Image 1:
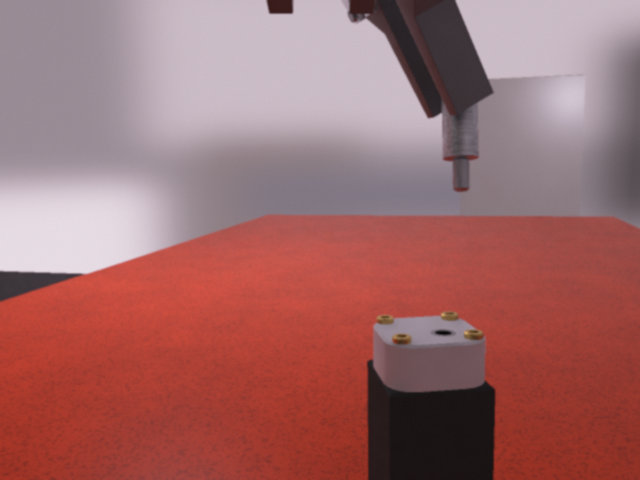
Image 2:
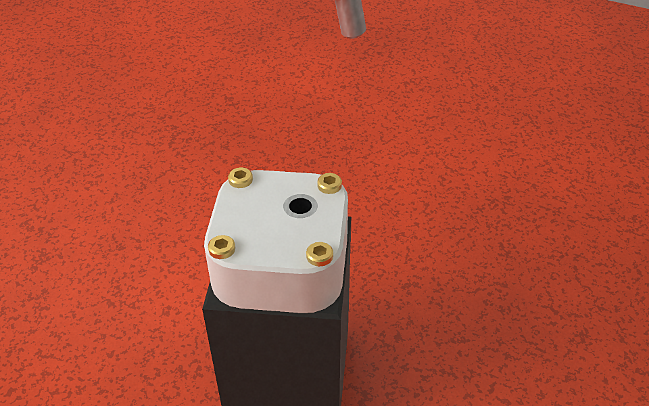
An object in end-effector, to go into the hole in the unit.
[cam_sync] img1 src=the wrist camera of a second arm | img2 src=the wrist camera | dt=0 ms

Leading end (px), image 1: (461, 191)
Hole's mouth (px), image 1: (443, 332)
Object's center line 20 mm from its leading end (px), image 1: (460, 131)
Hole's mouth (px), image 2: (300, 206)
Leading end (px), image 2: (354, 34)
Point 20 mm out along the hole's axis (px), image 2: (298, 148)
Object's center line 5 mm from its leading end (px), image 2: (350, 13)
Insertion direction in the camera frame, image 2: [0.01, 0.72, 0.70]
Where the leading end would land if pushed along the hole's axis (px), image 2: (349, 206)
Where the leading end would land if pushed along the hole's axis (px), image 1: (459, 343)
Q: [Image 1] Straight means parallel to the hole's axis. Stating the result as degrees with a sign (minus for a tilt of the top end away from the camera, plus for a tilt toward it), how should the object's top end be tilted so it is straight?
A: +12°
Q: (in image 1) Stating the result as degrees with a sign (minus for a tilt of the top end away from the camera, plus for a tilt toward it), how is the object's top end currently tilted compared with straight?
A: -12°
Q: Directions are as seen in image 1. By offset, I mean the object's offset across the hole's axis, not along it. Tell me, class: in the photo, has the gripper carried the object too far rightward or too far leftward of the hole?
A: It has carried it too far rightward.
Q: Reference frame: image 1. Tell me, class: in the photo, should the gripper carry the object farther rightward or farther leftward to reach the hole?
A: It should carry it farther leftward.
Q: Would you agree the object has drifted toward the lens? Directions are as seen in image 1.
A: Yes
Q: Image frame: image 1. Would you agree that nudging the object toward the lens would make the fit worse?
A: Yes
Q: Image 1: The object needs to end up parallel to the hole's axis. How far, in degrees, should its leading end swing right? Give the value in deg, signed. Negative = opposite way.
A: -2
